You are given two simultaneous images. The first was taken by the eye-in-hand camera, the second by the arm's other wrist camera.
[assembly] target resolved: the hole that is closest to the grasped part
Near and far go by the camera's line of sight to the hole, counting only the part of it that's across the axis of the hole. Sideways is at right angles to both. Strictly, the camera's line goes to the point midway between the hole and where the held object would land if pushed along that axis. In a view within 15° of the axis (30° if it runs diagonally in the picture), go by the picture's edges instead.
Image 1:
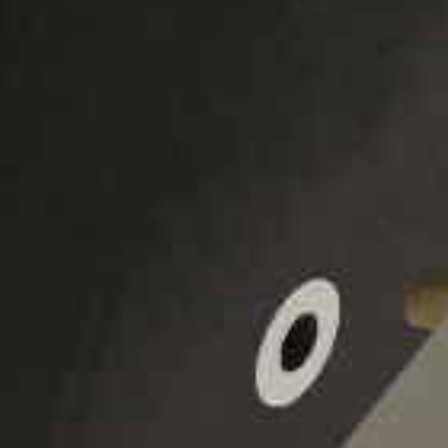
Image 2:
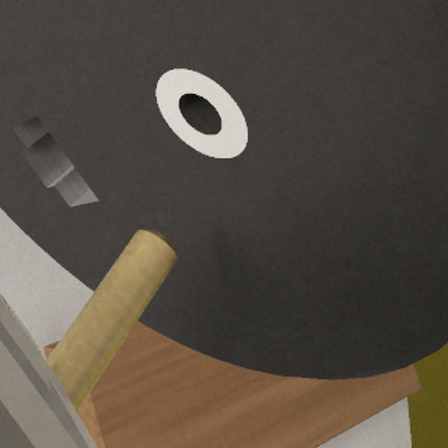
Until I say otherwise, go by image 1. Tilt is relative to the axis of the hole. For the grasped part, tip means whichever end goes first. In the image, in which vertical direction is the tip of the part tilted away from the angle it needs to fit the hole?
Down
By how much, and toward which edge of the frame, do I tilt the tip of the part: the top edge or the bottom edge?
10.3° toward the top edge
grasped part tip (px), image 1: [413, 295]
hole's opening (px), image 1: [298, 342]
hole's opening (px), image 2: [200, 114]
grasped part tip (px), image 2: [160, 240]
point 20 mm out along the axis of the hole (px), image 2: [43, 262]
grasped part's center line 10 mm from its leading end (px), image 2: [93, 338]
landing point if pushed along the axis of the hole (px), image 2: [222, 175]
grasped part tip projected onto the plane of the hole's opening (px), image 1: [318, 252]
